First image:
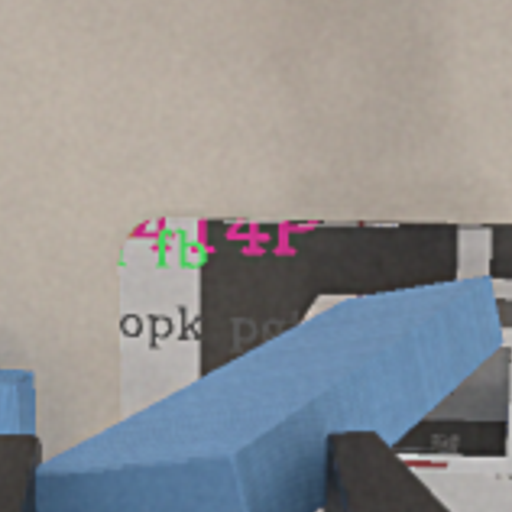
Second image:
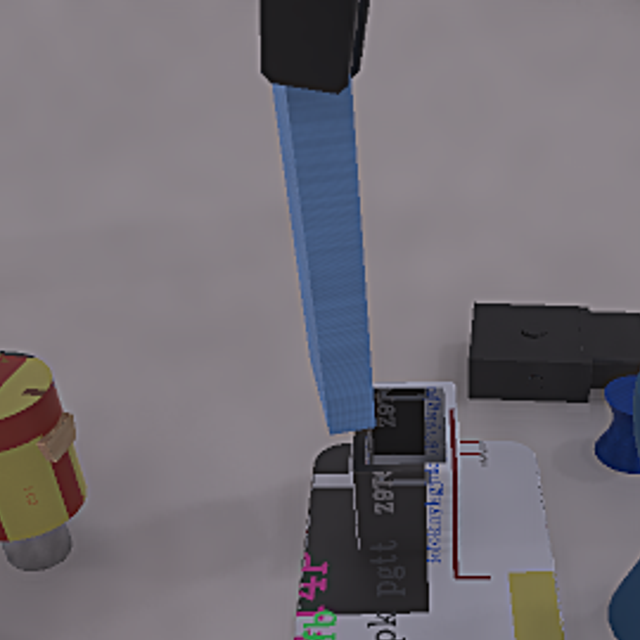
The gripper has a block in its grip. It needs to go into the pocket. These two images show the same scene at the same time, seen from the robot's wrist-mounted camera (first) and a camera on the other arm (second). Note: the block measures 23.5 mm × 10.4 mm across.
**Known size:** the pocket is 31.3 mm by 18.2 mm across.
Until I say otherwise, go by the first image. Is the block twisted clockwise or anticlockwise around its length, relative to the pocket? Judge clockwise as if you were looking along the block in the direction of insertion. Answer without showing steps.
Anticlockwise
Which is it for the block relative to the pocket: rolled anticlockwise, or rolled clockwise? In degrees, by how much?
13° anticlockwise
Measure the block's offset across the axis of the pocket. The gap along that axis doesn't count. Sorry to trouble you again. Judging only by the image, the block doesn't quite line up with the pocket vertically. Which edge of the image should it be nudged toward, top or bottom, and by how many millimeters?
Bottom, 14.5 mm
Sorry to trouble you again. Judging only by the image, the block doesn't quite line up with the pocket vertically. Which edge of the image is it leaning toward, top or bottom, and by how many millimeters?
Top, 14.5 mm
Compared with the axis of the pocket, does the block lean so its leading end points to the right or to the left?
Right
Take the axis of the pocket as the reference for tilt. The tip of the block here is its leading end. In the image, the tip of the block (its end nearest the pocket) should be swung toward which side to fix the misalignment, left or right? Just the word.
left
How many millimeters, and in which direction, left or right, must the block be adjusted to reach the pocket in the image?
2.0 mm, left
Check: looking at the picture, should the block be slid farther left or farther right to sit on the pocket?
Farther left
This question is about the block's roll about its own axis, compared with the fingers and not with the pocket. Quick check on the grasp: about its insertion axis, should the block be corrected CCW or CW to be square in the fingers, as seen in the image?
CW
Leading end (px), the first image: (424, 320)
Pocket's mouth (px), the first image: (411, 399)
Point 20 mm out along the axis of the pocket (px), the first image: (402, 436)
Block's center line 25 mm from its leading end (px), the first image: (369, 358)
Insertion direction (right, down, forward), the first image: [0.21, -0.14, 0.97]
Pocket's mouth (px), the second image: (406, 423)
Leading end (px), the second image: (342, 394)
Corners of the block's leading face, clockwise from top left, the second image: (310, 362), (354, 355), (375, 428), (330, 436)
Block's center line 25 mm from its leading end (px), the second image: (333, 311)
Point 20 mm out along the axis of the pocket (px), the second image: (403, 348)
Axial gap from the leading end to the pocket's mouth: 6.9 mm
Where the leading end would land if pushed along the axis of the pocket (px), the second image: (344, 419)
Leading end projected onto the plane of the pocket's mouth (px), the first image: (426, 311)
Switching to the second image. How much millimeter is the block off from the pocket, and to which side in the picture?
14.3 mm to the left
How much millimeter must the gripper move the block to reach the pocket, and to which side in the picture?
14.3 mm to the right
